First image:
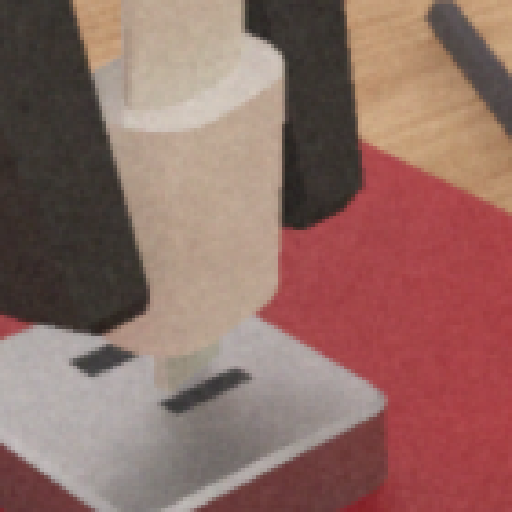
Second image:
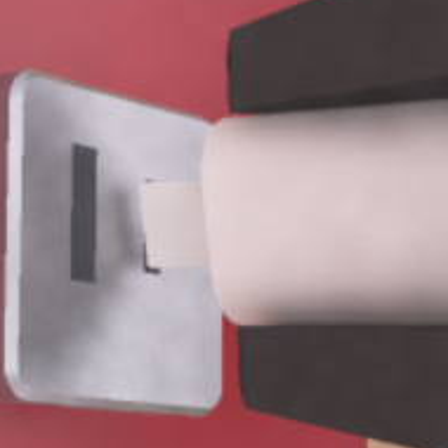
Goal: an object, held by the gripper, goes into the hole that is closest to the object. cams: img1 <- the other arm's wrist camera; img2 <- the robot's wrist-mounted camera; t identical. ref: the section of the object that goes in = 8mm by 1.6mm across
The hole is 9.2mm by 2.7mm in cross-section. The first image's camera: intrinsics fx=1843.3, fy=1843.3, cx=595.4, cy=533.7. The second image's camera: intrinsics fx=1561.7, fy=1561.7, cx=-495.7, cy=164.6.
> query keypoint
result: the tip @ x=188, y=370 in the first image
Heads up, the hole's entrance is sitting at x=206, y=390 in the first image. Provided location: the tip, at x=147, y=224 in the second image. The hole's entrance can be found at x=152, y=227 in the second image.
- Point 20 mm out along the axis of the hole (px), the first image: x=189, y=196
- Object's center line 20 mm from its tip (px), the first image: x=185, y=187
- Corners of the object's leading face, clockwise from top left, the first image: x=155, y=387, x=206, y=348, x=219, y=354, x=168, y=393
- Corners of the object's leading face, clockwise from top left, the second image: x=139, y=185, x=146, y=184, x=155, y=263, x=148, y=265
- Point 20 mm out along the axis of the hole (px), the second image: x=362, y=215
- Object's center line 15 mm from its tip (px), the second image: x=311, y=218
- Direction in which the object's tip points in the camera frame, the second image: [-0.66, 0.07, 0.75]
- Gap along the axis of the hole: 1 mm
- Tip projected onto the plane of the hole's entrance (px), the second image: x=137, y=225
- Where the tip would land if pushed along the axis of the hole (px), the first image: x=188, y=380
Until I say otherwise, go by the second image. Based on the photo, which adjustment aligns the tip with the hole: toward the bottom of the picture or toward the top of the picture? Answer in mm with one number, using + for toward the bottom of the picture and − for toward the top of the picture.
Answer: 0
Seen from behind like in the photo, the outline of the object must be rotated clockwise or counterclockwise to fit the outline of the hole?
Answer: clockwise
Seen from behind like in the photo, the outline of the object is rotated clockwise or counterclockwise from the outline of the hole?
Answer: counterclockwise
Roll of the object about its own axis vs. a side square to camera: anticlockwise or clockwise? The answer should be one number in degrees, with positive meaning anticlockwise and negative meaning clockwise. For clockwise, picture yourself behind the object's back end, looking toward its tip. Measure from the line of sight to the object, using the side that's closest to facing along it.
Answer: 6
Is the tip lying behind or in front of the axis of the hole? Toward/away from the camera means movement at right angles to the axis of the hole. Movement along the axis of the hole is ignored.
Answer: In front
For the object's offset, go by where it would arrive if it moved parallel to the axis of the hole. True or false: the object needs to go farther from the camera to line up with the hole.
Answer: True
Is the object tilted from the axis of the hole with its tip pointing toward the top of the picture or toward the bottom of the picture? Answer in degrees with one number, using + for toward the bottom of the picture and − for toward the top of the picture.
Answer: -1
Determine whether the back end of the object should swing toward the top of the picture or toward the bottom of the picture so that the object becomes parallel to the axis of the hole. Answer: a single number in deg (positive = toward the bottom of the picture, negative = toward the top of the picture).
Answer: -1
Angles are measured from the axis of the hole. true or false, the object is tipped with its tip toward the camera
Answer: true
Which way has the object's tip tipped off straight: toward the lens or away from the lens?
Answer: Toward the lens, by 7°.
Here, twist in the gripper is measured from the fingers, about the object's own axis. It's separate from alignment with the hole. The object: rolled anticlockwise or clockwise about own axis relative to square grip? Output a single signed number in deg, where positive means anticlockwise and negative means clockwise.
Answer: 9
